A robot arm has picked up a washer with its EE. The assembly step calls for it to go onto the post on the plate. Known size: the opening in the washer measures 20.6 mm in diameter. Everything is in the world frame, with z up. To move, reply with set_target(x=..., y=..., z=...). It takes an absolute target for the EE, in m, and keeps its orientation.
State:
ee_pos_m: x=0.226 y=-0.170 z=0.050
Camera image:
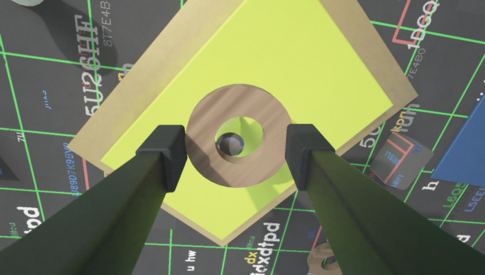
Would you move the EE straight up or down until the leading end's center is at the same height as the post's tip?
set_target(x=0.226, y=-0.170, z=0.047)
